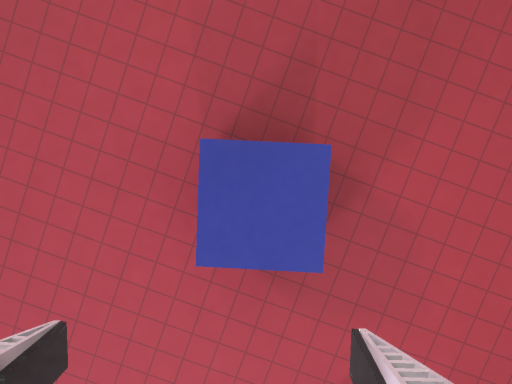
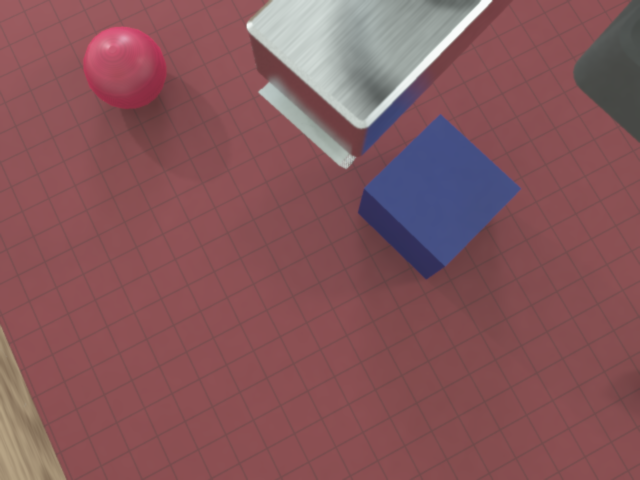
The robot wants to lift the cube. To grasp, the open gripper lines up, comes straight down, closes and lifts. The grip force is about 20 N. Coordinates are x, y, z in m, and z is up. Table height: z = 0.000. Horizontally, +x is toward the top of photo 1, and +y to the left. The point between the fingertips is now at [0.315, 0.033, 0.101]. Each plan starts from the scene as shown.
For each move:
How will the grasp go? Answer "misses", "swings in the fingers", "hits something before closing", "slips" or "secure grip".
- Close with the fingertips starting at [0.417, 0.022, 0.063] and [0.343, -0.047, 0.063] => misses
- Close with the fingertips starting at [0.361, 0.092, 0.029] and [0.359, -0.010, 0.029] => hits something before closing
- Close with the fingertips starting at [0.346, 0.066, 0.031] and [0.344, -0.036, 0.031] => secure grip
